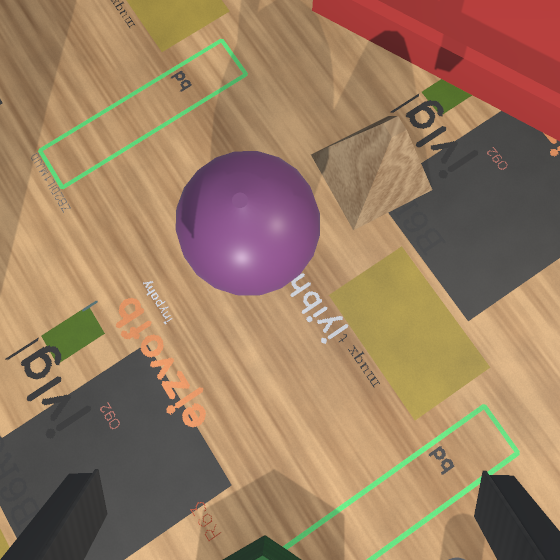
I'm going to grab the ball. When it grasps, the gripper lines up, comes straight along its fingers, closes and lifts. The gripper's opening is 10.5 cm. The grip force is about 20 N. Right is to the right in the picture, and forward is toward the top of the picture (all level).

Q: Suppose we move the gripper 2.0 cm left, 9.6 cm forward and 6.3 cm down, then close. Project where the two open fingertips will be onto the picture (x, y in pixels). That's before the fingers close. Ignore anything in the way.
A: (141, 226) and (355, 224)

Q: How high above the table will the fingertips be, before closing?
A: 4.5 cm

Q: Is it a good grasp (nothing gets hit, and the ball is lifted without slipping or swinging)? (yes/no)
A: yes

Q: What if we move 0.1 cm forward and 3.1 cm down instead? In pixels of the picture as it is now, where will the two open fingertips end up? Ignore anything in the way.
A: (145, 452) and (433, 453)

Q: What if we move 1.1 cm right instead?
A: (142, 492) and (517, 493)

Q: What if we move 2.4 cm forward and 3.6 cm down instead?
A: (154, 384) and (424, 384)

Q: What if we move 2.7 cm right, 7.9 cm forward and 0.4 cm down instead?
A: (207, 226) and (537, 223)

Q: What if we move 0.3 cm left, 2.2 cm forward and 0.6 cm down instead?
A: (109, 405) and (451, 405)

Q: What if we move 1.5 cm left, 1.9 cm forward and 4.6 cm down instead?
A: (125, 394) and (379, 394)

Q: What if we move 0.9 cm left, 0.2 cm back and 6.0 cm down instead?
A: (151, 437) and (386, 437)
